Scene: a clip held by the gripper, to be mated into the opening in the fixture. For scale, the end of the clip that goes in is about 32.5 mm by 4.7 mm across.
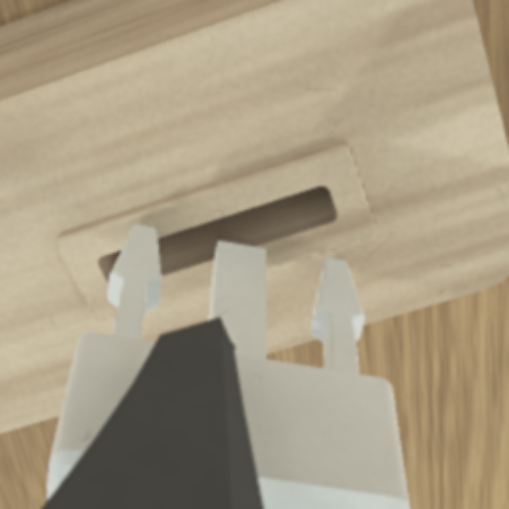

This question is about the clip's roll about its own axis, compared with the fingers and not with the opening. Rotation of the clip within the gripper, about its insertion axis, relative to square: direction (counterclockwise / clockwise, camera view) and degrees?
clockwise, 31°
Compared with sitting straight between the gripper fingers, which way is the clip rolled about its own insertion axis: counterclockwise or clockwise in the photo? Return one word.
clockwise
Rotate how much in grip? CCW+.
+31°
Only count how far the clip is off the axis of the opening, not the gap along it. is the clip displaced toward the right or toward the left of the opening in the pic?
toward the right
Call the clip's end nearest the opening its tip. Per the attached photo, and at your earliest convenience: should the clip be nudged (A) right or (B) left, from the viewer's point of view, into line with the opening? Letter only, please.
B
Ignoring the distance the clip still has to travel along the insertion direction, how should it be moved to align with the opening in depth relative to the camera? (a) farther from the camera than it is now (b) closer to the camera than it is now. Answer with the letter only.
b
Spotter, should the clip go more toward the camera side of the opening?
Yes
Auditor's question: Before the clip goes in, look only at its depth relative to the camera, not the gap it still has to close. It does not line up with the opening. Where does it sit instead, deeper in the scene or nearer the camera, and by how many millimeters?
Deeper in the scene, 1 mm
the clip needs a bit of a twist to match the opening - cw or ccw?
ccw
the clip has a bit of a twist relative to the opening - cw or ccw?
cw
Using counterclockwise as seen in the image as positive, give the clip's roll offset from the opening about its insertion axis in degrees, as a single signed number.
-31
